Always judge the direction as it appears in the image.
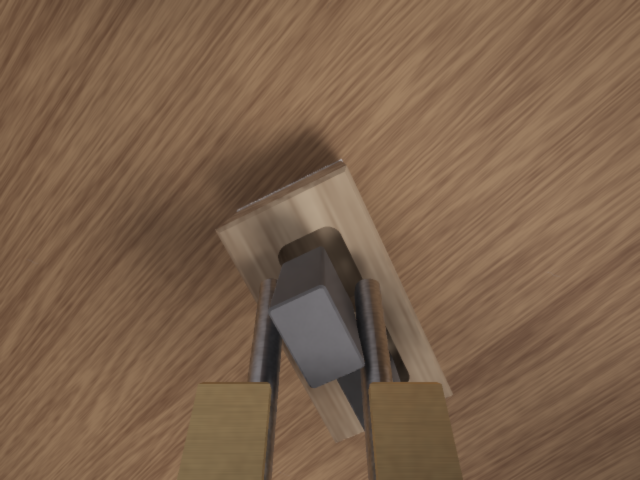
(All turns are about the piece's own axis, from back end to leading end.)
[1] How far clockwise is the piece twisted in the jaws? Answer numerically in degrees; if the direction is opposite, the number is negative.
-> -26
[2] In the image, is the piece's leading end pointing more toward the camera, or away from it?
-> away
